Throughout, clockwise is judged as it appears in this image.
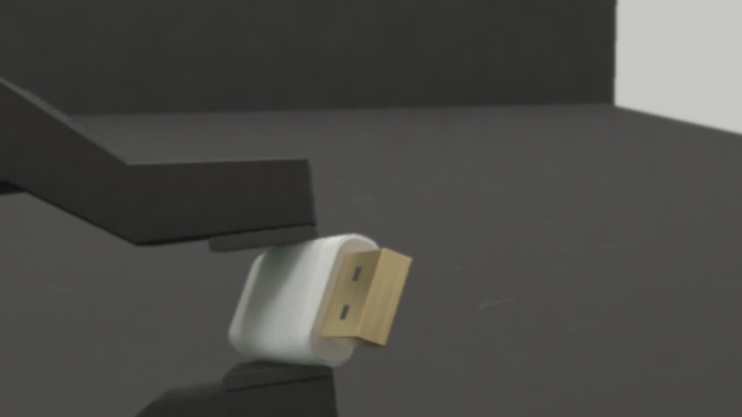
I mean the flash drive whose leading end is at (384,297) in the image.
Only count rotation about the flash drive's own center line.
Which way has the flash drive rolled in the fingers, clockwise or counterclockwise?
clockwise
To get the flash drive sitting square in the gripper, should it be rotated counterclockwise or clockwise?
counterclockwise
